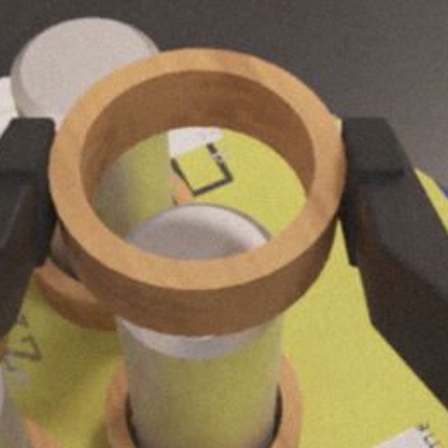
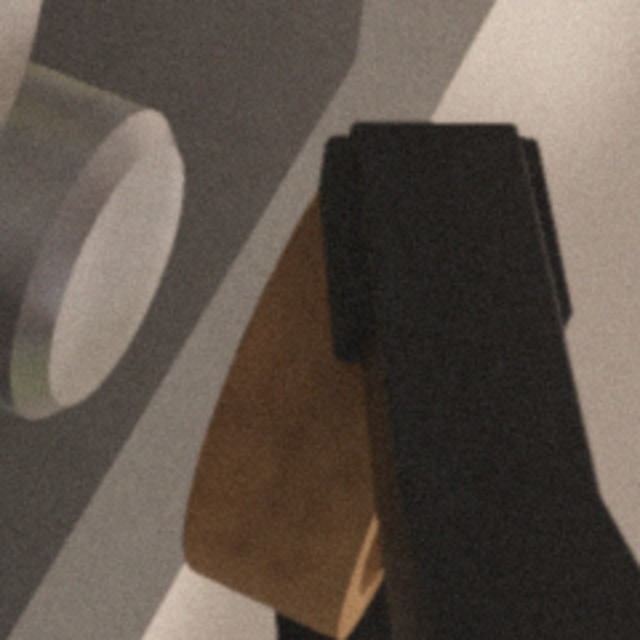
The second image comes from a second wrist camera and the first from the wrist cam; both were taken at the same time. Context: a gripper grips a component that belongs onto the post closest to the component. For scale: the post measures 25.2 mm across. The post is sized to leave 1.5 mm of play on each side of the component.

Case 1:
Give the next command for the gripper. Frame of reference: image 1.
It's lined up and straight, so guide it straight on.
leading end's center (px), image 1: (199, 213)
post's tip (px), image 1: (198, 269)
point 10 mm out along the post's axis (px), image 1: (196, 231)
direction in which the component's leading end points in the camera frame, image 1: [0.00, 0.60, 0.80]
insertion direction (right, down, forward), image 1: [0.00, 0.60, 0.80]
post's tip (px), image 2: (119, 277)
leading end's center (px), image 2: (289, 352)
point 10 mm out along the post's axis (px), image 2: (238, 328)
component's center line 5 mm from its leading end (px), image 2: (351, 378)
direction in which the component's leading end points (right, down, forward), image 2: [-0.89, -0.39, 0.22]
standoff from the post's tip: 14.2 mm
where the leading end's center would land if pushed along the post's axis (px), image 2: (120, 279)
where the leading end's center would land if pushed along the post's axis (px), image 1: (201, 268)
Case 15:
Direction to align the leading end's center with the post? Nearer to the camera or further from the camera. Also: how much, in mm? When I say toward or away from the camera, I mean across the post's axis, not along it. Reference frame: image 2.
nearer, 0.4 mm
